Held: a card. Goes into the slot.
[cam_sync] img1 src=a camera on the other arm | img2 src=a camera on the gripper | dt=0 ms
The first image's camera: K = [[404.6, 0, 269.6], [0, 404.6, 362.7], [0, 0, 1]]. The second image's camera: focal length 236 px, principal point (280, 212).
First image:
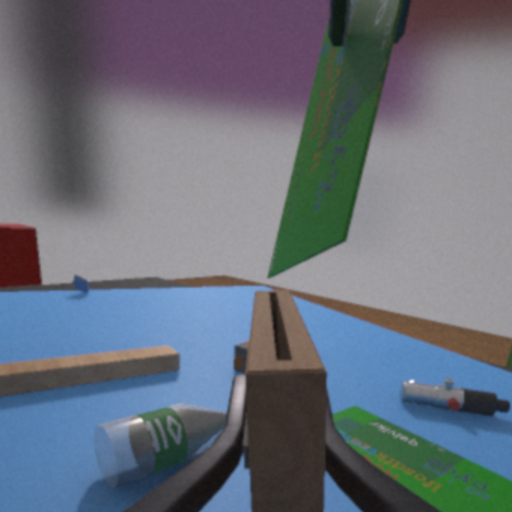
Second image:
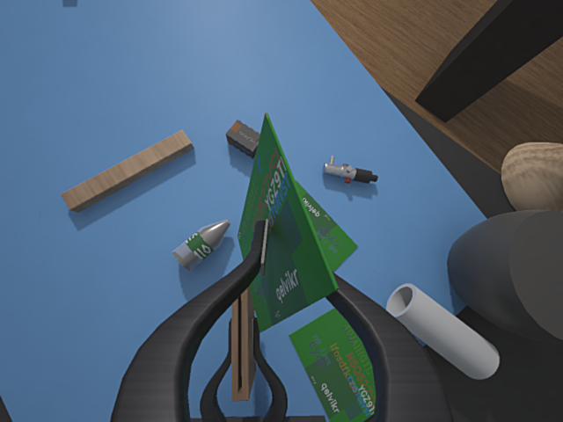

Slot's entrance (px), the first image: (276, 314)
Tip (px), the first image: (296, 264)
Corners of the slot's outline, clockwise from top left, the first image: (268, 292), (276, 292), (292, 359), (276, 359)
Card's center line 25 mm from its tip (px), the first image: (319, 165)
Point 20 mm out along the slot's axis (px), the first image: (274, 195)
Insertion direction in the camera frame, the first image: [0.02, 0.95, 0.31]
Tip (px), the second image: (248, 279)
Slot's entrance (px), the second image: (239, 335)
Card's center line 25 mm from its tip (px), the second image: (255, 264)
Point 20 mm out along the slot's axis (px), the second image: (232, 346)
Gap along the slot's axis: 0.006 m
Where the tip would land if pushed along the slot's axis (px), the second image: (249, 279)
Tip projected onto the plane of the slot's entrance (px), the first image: (296, 290)
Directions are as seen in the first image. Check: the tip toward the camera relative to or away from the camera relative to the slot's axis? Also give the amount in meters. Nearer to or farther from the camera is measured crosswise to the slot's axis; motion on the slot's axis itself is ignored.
0.029 m away
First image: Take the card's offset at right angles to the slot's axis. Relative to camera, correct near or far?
Near
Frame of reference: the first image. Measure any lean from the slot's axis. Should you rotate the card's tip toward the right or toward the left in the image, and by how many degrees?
Toward the right, 14°
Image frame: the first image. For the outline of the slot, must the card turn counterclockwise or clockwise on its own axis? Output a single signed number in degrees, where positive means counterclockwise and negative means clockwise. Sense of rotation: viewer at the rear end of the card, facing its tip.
-12
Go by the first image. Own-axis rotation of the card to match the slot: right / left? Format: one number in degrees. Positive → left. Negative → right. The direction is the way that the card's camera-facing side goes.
+12
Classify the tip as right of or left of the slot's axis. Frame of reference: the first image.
Right
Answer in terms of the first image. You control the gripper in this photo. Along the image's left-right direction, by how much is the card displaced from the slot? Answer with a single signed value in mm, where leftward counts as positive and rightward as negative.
-4 mm
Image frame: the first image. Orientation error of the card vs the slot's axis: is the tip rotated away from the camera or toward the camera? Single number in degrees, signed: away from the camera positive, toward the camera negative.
-18
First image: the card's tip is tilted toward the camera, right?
yes
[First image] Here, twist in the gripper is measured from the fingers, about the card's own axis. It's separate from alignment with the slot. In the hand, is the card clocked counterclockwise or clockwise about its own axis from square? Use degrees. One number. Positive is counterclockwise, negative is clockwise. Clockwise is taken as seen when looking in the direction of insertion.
+18
